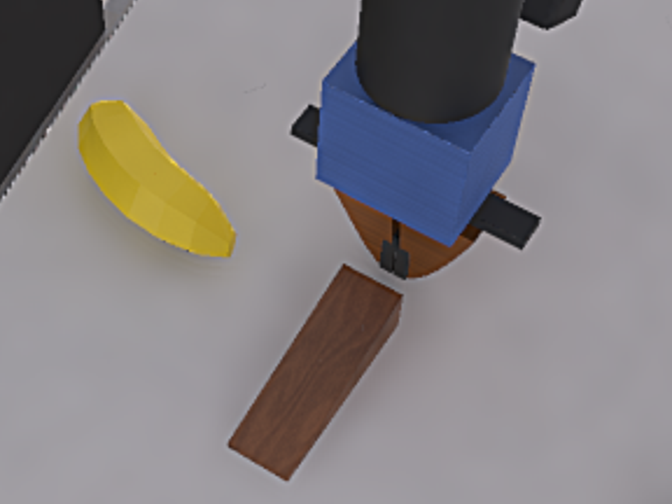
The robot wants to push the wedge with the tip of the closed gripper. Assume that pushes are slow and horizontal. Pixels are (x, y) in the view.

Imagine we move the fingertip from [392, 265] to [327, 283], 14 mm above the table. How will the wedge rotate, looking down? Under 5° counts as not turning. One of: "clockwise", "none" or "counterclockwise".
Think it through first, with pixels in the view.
In the view, it goes mostly left.
The center of mass is at [330, 354]. Projected to the push's height, it's at [331, 345].
The push's line passes above the center of mass.
Pushing left, above the center of mass, turns it counterclockwise.
Answer: counterclockwise
